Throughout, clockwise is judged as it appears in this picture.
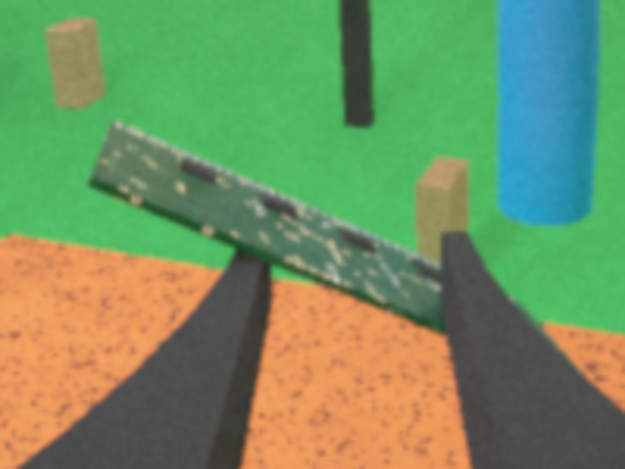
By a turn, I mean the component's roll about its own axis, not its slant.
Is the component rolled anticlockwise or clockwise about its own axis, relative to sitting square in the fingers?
Clockwise
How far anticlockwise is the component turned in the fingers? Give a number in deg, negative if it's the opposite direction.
-27
